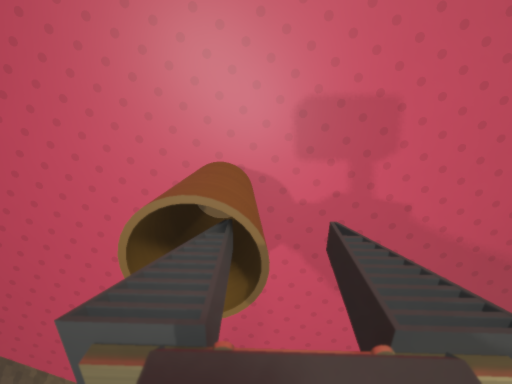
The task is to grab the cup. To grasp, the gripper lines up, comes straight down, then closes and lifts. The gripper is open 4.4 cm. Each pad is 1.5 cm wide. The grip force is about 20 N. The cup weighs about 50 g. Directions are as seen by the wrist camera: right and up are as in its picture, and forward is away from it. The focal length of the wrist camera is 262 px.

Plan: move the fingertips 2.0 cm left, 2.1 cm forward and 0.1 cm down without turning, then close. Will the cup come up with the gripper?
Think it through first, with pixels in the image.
Open fingertips: (199, 228) and (280, 230)
Their height above the table: 5.5 cm
Way in: clear.
The fingers overlap it by 3.1 cm from their tips.
Width at the pads: 0.6 cm
Once gripped, the pads press on it about 10° from head-on.
Weight: about 50 g
Center of mass: (211, 217), 2.9 cm horizontally from the middle of where it's gripped
The pads can hold that.
Answer: Yes.

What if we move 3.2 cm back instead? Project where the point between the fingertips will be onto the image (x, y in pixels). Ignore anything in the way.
(289, 250)

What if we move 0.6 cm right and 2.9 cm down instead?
(292, 298)

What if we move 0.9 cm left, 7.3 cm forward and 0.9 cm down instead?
(259, 230)

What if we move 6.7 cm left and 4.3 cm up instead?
(135, 142)

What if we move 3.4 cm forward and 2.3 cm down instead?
(274, 264)

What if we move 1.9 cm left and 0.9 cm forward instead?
(241, 231)
